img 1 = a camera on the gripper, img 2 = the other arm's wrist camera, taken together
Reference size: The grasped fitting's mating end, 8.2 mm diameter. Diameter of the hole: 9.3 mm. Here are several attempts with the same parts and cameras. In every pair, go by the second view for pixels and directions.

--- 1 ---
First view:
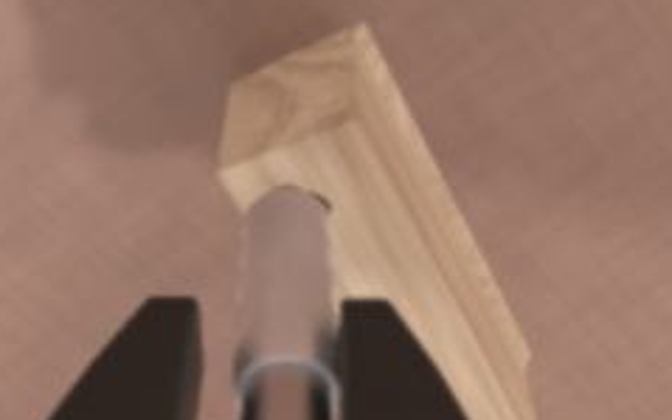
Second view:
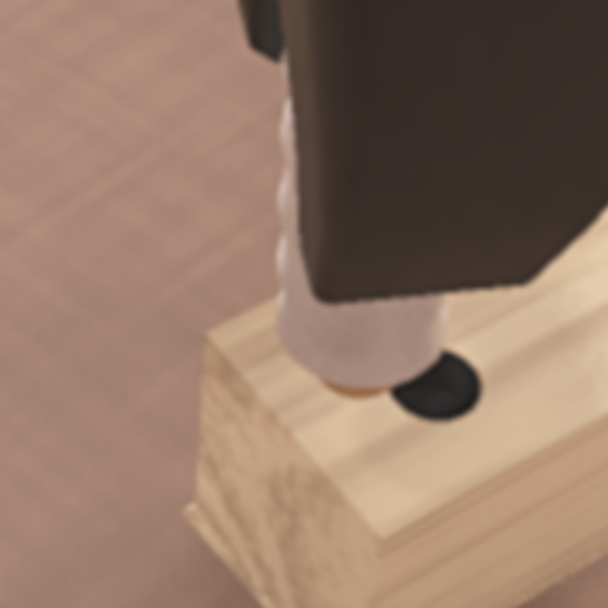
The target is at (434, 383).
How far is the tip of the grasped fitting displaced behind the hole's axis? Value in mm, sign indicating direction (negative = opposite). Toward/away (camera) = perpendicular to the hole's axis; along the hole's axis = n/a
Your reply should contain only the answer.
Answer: -6.3
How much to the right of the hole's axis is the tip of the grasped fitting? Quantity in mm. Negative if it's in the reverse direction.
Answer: -7.3
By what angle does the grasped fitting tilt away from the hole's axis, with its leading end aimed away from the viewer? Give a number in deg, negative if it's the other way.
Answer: -1
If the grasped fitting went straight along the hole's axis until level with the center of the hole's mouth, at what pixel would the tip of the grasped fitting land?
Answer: (349, 421)
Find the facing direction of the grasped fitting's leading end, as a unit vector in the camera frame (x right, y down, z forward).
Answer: [0.04, 0.66, 0.75]

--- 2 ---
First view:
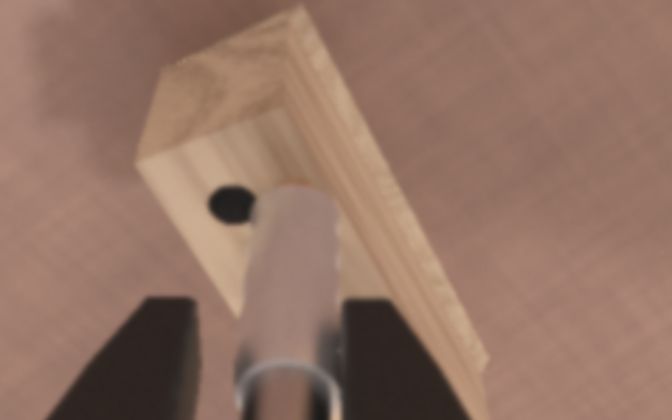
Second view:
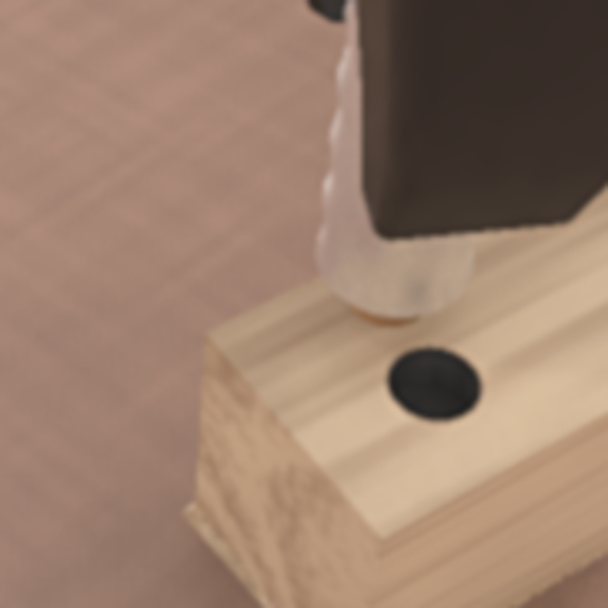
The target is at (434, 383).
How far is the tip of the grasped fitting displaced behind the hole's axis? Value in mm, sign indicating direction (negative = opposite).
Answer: 9.5
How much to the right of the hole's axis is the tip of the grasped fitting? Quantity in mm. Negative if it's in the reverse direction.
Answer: -6.0
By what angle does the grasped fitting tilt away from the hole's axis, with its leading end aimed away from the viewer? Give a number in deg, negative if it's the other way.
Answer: 0
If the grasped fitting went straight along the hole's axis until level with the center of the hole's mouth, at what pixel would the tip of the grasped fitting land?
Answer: (386, 299)
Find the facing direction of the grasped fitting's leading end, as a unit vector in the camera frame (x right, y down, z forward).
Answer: [0.00, 0.64, 0.77]

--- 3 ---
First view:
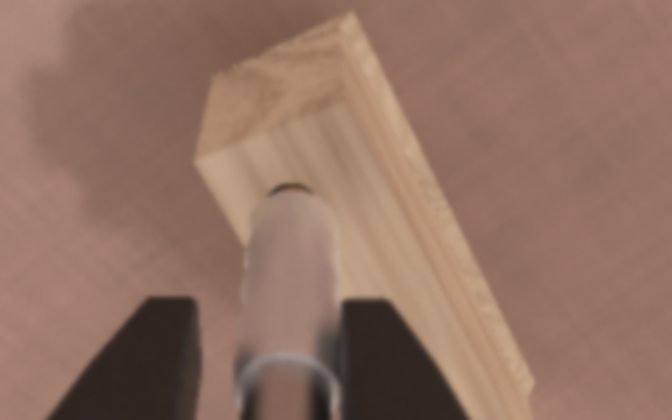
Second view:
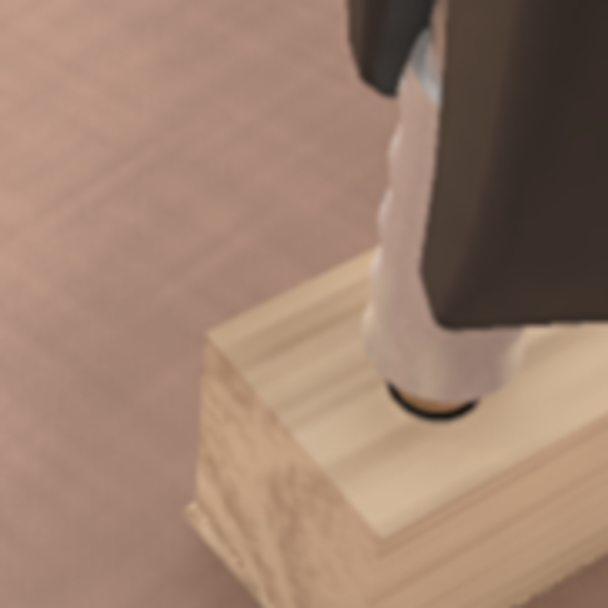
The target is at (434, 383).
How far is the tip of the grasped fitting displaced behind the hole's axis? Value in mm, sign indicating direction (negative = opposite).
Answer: 0.5
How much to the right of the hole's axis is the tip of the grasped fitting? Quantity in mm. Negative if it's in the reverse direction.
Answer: -0.1
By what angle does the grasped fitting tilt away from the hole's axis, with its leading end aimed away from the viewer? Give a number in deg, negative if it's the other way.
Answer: 0
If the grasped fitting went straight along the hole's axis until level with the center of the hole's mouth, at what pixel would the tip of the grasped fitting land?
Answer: (433, 379)
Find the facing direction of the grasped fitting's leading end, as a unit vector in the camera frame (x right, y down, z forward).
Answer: [0.00, 0.65, 0.76]
